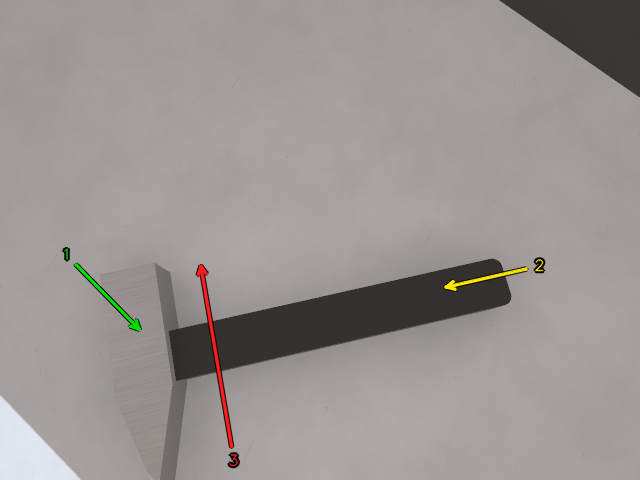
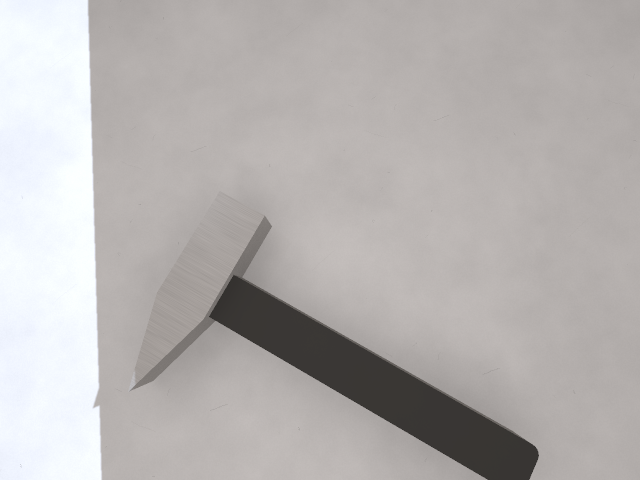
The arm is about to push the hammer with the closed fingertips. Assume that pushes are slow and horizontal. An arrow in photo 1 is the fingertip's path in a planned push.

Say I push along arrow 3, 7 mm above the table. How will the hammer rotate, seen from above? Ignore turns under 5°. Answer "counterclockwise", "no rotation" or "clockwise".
counterclockwise
